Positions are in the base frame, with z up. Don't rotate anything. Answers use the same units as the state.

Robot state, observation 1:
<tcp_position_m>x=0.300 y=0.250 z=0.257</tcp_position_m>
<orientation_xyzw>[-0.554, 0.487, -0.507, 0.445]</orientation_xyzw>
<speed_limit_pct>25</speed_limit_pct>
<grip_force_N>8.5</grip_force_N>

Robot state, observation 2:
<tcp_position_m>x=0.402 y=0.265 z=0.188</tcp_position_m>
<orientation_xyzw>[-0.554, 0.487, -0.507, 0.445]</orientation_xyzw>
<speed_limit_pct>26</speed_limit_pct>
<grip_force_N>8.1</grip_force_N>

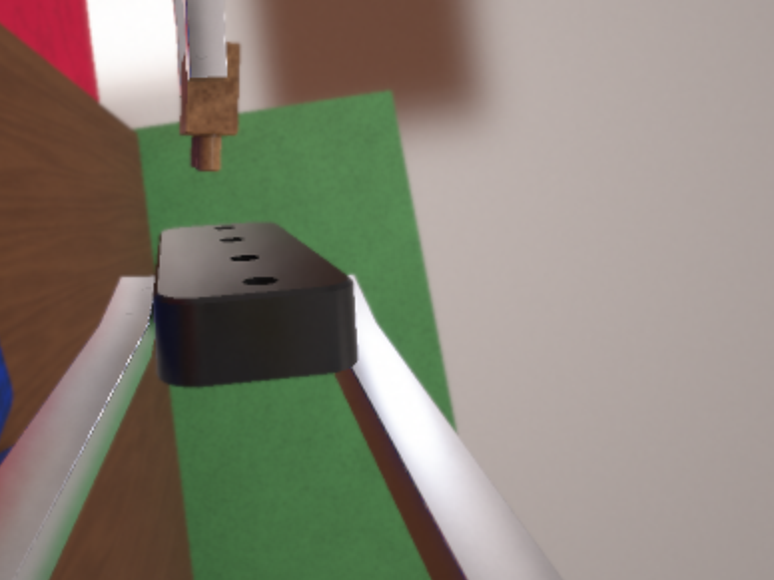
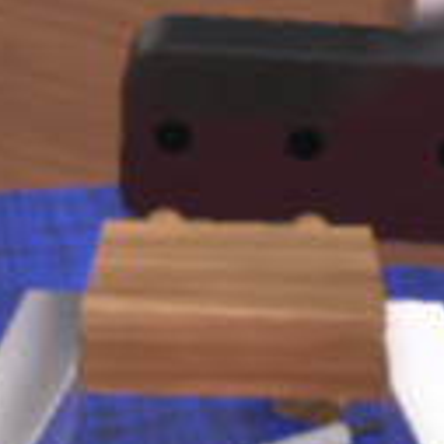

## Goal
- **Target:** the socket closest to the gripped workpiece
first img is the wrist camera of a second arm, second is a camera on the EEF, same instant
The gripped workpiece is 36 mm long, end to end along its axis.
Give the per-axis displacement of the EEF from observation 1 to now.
x=0.102 y=0.015 z=-0.069
